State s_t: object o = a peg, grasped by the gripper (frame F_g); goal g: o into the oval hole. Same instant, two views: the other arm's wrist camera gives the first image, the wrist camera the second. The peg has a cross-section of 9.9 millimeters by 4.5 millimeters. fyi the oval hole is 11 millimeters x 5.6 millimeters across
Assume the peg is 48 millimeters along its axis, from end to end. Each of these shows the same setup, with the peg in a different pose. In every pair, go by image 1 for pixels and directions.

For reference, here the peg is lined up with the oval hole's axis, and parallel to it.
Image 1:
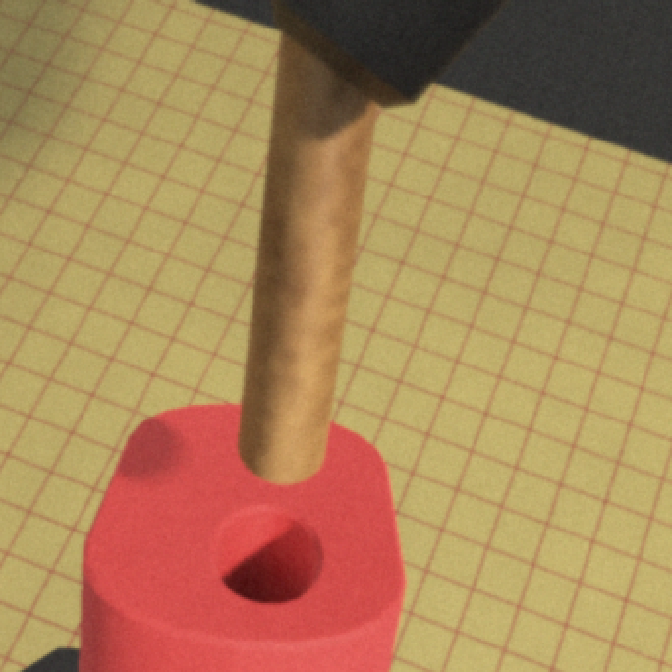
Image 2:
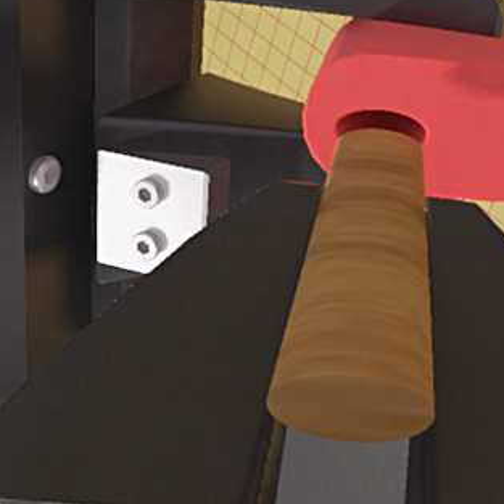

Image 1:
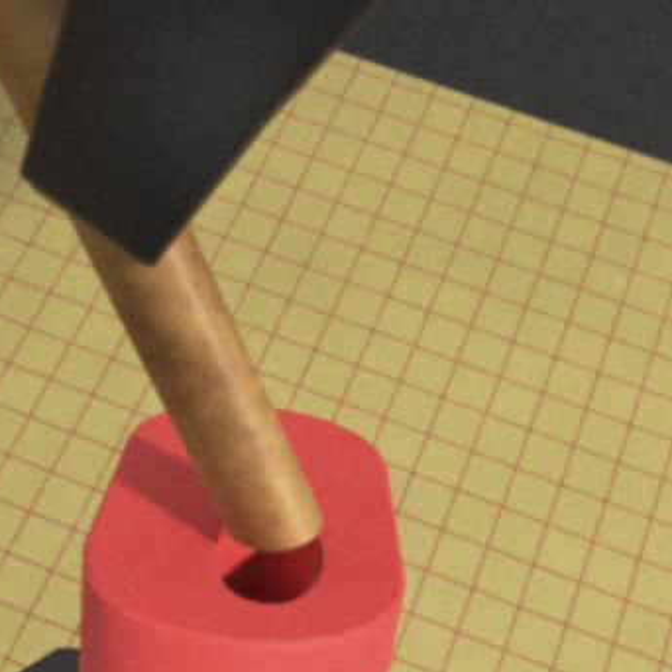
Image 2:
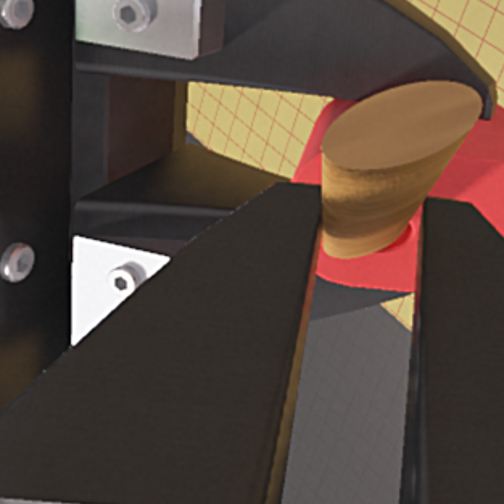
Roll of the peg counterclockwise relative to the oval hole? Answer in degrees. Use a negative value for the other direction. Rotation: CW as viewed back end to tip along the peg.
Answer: 26
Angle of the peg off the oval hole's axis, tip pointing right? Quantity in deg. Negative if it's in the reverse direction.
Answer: 31
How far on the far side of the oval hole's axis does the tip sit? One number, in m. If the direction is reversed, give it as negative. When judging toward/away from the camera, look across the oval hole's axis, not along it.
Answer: 0.000
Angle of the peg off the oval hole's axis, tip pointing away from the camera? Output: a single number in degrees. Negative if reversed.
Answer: -2
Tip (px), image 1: (271, 520)

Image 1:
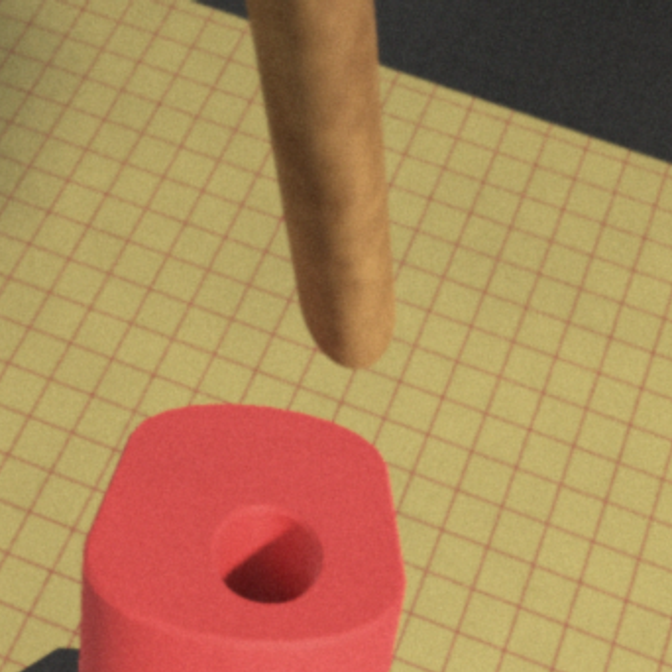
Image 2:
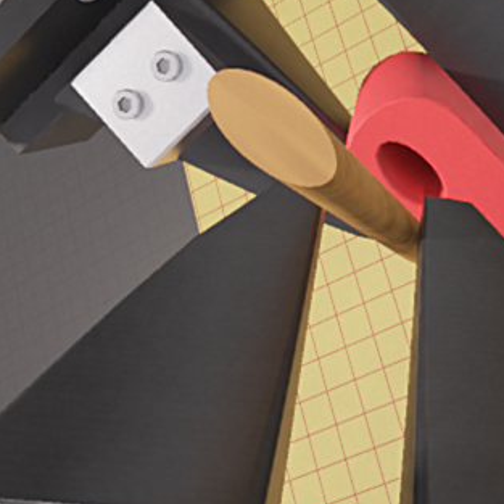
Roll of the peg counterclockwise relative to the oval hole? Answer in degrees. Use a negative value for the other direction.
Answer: 8
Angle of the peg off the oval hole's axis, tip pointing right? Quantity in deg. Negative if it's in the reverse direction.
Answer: 13
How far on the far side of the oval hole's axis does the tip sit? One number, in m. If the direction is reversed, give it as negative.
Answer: 0.001
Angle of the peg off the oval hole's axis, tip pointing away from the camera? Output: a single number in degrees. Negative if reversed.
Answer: 30
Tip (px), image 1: (345, 294)
